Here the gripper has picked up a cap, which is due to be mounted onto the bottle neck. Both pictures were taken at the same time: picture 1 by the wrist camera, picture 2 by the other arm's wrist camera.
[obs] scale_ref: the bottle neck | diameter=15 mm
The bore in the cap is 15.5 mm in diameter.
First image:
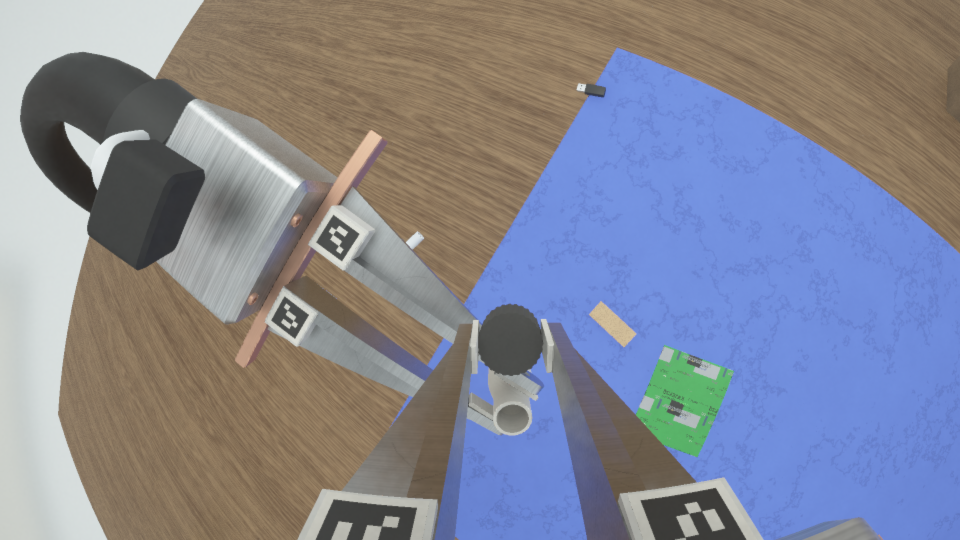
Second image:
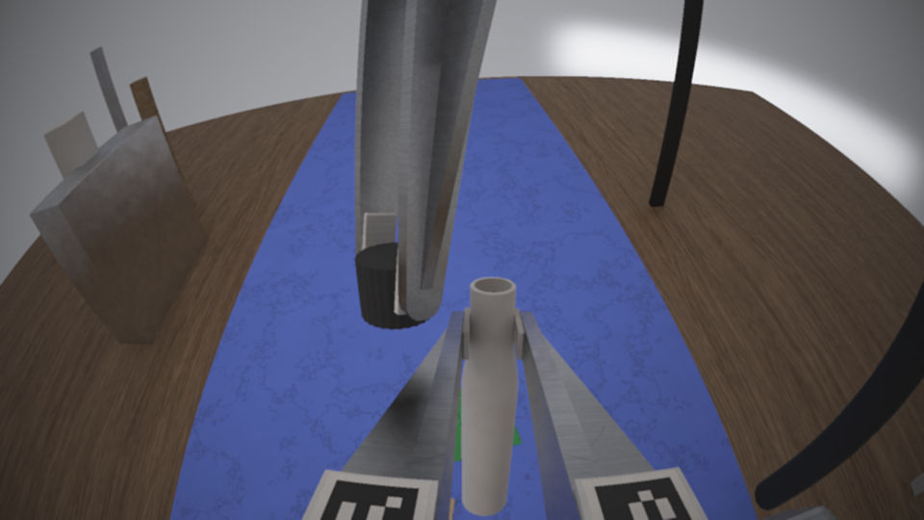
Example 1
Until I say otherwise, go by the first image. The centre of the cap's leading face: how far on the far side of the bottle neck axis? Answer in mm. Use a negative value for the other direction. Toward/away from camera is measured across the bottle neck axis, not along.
-35
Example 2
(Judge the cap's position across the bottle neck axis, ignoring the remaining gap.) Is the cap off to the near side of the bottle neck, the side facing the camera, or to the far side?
near
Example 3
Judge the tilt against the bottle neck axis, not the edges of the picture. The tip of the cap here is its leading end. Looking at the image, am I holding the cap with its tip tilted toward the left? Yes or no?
No
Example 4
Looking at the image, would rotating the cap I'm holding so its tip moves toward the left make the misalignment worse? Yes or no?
No
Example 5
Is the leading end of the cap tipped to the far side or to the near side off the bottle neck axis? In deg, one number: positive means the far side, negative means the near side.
2
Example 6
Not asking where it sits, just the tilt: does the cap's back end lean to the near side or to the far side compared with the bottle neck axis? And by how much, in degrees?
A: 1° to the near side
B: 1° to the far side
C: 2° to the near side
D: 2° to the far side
C
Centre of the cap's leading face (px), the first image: [510, 332]
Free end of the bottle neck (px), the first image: [512, 419]
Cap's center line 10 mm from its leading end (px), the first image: [510, 339]
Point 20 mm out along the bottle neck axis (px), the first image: [514, 445]
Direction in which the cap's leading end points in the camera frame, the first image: [0.08, -0.09, 0.99]
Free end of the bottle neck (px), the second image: [493, 285]
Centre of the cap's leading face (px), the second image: [398, 310]
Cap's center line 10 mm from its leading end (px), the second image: [395, 277]
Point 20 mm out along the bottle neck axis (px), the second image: [494, 225]
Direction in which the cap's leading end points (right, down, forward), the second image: [0.01, 0.93, 0.36]
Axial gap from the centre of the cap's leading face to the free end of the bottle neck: 1 mm
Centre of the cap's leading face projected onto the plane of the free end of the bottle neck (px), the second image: [398, 312]
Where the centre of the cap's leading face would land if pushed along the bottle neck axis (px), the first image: [510, 332]
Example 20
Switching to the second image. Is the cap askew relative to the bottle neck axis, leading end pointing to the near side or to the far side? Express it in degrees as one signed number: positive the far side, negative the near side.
3
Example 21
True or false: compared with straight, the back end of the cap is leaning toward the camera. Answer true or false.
true
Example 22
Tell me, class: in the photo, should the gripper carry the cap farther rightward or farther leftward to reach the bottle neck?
It should carry it farther rightward.
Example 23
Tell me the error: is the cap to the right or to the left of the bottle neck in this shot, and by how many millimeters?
To the left, 29 millimeters
